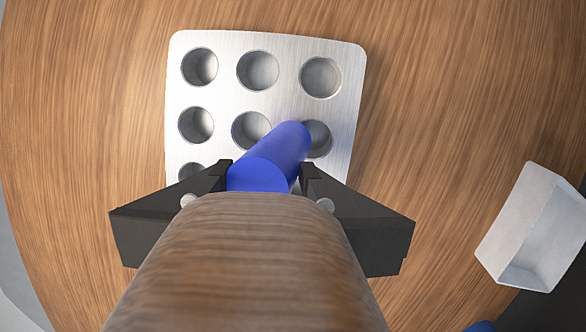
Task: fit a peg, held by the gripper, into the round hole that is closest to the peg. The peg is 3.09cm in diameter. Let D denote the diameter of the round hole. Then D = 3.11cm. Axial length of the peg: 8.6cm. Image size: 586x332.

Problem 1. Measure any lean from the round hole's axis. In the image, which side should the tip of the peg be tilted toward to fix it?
Left
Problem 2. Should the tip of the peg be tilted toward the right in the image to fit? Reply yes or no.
no
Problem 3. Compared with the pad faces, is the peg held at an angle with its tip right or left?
Right
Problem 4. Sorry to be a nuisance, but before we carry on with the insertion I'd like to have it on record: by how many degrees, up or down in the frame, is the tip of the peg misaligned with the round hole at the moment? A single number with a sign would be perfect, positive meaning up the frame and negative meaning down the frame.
+2°
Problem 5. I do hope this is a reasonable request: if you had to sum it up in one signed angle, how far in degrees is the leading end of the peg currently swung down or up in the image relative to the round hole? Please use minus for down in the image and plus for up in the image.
+2°
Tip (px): [291, 140]
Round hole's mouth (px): [312, 139]
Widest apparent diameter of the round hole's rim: 40 px
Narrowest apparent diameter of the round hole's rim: 39 px
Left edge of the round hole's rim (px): [292, 139]
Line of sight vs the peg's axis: 18 deg
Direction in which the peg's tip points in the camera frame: [0.17, -0.34, 0.93]
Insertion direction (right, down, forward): [0.04, -0.31, 0.95]
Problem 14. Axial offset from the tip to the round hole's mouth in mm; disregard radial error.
Can't tell exactly when looking along the axis: about 0 to 14 mm. A side view would settle it.
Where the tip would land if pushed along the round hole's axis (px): [291, 139]
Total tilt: 7 deg
